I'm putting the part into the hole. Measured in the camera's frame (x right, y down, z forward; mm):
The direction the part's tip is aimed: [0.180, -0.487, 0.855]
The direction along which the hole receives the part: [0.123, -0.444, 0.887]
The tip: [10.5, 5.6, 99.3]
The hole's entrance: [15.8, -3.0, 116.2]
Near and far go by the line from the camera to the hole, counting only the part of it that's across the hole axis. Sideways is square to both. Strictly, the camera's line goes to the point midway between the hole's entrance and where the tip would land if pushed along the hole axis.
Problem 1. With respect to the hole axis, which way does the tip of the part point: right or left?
right

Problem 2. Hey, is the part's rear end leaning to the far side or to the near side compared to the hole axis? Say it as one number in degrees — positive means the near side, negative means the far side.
-3

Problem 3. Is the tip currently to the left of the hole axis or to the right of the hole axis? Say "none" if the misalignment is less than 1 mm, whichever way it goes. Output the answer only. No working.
left
